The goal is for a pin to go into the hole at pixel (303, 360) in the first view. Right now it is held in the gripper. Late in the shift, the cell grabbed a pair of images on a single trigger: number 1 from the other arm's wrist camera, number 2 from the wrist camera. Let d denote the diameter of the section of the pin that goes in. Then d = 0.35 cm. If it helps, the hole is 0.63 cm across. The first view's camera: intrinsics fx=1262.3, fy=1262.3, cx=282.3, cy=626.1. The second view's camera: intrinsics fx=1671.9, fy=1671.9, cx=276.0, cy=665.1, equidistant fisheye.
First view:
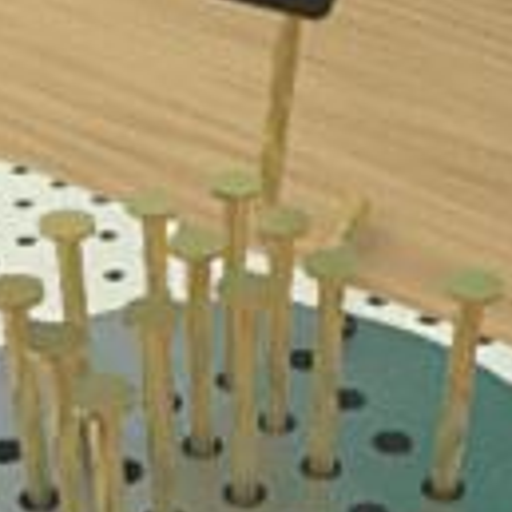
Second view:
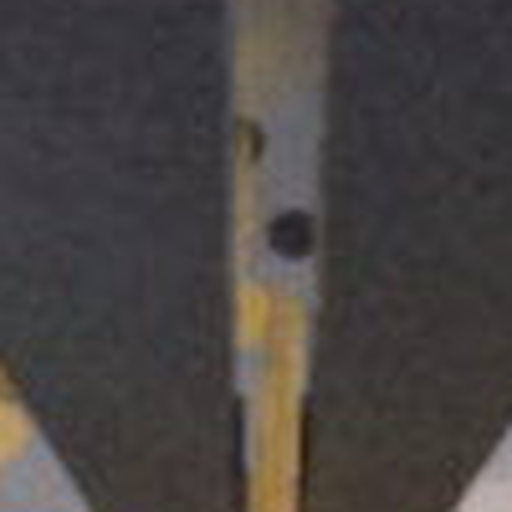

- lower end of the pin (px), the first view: x=261, y=247
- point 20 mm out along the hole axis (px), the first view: x=309, y=244
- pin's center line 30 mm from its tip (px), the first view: x=287, y=40
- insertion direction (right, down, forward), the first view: [-0.03, 0.71, 0.70]
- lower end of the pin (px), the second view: x=282, y=277
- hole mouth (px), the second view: x=294, y=235
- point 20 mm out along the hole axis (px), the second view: x=294, y=341
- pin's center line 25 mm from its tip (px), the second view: x=275, y=464
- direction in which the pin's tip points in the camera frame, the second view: [0.03, -0.78, 0.63]
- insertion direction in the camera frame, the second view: [0.01, -0.71, 0.70]
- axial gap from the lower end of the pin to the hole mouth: 20.0 mm
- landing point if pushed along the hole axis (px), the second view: x=283, y=175
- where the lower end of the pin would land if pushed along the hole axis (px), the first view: x=259, y=363
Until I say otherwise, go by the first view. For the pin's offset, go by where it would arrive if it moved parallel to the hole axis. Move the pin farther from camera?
Yes
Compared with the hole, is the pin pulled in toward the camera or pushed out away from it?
Pulled in
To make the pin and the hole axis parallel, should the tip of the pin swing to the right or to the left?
right
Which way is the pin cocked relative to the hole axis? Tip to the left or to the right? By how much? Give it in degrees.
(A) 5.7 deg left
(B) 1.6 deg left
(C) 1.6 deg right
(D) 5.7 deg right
A
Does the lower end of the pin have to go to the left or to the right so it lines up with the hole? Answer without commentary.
right
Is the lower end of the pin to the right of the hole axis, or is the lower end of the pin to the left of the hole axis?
left
